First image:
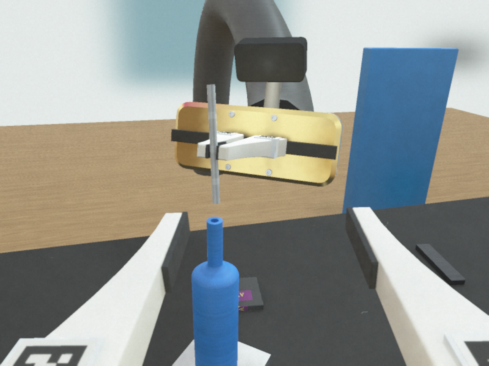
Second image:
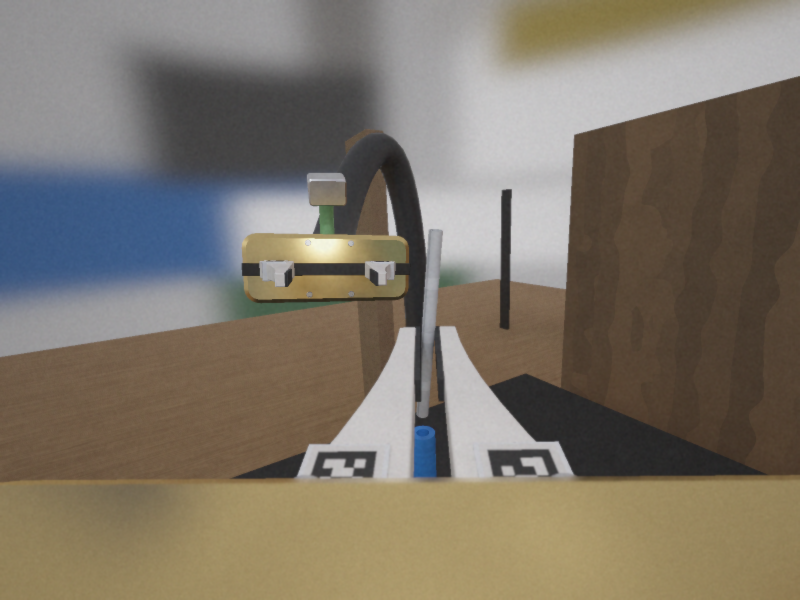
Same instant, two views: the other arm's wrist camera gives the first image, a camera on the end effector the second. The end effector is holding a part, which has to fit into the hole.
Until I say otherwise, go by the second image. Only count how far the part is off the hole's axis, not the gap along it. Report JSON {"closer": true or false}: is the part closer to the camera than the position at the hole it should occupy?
{"closer": true}
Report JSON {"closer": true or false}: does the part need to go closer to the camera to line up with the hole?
{"closer": false}
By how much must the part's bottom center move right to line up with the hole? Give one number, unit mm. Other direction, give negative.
0
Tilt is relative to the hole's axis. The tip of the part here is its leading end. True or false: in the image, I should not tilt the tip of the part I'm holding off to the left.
True
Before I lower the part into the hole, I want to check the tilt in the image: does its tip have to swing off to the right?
Yes
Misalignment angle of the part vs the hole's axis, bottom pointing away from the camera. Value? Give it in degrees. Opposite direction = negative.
+8.5
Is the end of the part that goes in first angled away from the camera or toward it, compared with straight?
away
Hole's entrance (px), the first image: (214, 220)
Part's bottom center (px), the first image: (216, 203)
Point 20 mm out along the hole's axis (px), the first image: (214, 190)
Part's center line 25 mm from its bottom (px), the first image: (214, 162)
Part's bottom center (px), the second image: (422, 413)
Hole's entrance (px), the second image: (422, 432)
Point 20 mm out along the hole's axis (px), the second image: (420, 386)
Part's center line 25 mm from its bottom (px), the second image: (426, 357)
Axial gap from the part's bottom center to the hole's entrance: 10 mm
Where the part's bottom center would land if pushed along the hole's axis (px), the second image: (423, 437)
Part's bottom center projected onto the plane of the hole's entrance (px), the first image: (216, 218)
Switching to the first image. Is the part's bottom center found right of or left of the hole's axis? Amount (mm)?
1 mm right
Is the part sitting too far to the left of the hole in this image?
No
